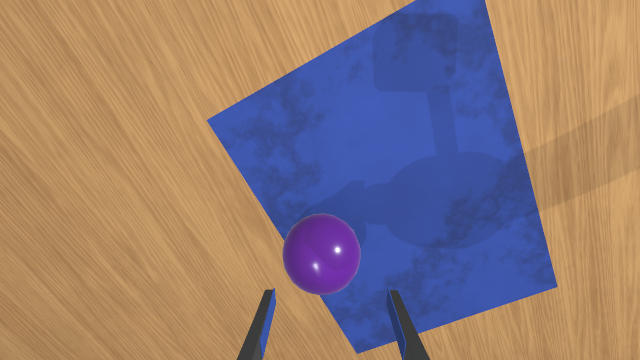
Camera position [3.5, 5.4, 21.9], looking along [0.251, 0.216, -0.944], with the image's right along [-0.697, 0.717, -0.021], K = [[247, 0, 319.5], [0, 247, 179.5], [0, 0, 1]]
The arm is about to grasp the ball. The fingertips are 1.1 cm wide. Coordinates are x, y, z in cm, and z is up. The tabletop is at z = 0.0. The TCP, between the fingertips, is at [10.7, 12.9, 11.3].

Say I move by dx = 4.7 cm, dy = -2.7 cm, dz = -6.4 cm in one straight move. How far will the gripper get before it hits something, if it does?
About 6.5 cm

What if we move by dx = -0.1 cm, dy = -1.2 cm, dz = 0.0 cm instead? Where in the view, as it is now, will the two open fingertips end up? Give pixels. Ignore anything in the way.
[258, 281] and [372, 282]

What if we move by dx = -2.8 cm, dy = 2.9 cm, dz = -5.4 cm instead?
[343, 240] and [424, 240]

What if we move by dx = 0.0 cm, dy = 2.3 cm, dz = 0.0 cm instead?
[306, 318] and [414, 319]

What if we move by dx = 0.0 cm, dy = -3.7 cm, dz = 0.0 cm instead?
[220, 254] and [338, 254]

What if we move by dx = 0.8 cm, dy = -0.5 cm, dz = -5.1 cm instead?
[276, 244] and [358, 244]

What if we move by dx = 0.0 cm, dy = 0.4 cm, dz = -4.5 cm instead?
[292, 250] and [376, 250]

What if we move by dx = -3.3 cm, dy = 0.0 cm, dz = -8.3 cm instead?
[320, 195] and [394, 195]

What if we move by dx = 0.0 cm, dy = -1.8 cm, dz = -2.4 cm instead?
[260, 249] and [358, 249]
